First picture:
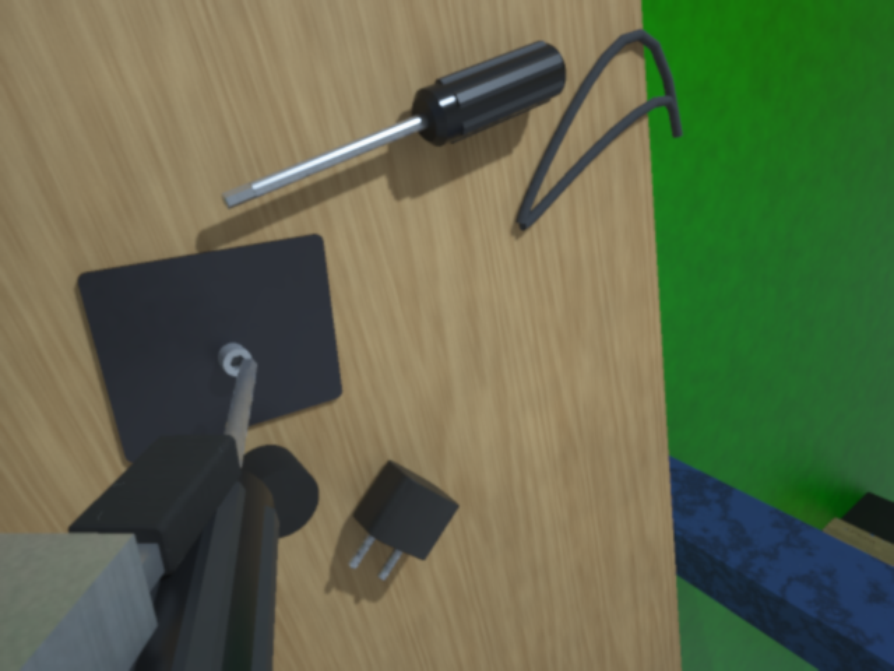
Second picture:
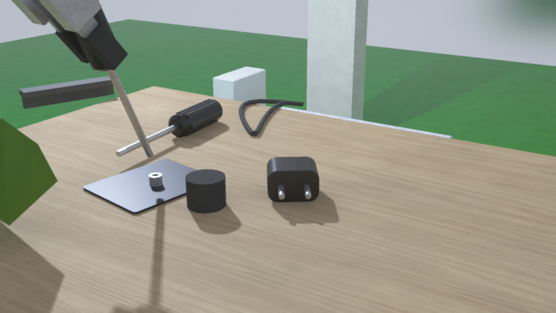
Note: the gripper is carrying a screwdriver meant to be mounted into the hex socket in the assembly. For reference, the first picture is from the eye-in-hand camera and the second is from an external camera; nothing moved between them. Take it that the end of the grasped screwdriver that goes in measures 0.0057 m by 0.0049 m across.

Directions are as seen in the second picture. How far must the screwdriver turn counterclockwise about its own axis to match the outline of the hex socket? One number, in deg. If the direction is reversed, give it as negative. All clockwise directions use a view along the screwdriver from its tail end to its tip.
+1
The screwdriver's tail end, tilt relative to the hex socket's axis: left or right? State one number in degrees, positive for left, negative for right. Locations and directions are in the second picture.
+17
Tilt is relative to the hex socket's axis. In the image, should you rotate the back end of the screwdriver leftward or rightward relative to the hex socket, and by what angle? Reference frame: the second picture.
Rightward, 17°
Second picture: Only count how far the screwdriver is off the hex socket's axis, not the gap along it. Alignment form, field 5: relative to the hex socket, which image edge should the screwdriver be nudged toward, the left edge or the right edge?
Right edge
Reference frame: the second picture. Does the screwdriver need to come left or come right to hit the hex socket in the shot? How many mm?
Right, 2.6 mm
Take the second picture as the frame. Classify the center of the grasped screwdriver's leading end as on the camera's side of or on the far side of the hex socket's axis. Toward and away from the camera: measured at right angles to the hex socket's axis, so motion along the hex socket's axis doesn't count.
far side
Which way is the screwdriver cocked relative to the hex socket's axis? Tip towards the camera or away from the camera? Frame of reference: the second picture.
away
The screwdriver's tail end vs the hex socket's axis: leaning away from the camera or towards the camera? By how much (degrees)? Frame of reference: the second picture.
towards, 13°
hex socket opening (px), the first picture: [238, 362]
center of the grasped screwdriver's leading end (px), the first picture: [248, 364]
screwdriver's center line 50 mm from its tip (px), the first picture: [235, 434]
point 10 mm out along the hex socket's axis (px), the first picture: [246, 371]
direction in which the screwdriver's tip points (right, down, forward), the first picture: [-0.22, -0.33, 0.92]
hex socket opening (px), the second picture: [155, 175]
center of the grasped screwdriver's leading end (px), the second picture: [150, 155]
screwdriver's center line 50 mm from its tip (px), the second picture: [125, 102]
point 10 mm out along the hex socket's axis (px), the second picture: [154, 163]
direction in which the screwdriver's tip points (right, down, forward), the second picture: [0.25, 0.78, 0.58]
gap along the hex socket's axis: 15.3 mm
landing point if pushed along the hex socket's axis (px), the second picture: [151, 173]
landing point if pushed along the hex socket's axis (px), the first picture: [235, 352]
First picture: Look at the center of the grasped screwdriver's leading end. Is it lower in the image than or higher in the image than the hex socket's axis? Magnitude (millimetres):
higher, 4.2 mm
